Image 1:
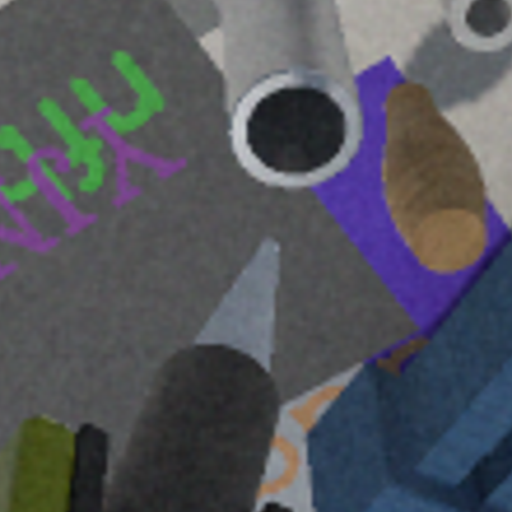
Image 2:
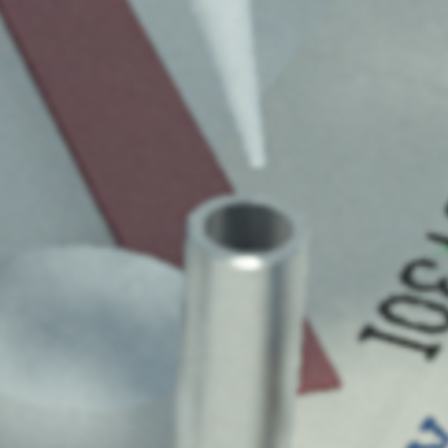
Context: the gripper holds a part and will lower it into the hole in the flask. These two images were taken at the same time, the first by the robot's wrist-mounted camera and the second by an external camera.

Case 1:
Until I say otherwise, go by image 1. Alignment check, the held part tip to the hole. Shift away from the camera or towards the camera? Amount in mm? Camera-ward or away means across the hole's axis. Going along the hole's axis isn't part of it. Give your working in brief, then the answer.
Image 1: tip at (270, 246), hole at (296, 130)
Image 2: tip at (257, 163), hole at (248, 227)
Let g be the gap along the axis, d the offset away from image 1's camera, and s the offset to the right in image 1
s ≈ -4.8 mm
In image 1 it looks 12.8 mm out along the axis: 0.48 g + 0.88 d + 0.02 s = 12.8
In image 2 it looks 8.7 mm out along the axis: 0.82 g - 0.42 d + 0.39 s = 8.7
Solving: g = 15.9 mm, d = 6.0 mm
Final answer: Towards, 6.0 mm

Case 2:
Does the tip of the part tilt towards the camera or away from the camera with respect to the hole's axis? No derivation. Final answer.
Away

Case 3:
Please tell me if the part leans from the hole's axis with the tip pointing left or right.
Right
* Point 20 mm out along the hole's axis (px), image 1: (309, 215)
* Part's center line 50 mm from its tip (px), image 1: (187, 480)
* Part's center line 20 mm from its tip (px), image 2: (228, 36)
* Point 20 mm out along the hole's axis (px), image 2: (257, 105)
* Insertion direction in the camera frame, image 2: [-0.08, 0.82, 0.57]
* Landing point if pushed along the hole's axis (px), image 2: (250, 260)
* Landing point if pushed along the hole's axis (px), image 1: (263, 177)

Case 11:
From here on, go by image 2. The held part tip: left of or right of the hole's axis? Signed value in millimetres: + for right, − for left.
0.6

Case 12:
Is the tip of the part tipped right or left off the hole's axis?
Right

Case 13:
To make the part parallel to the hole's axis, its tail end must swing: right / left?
Right
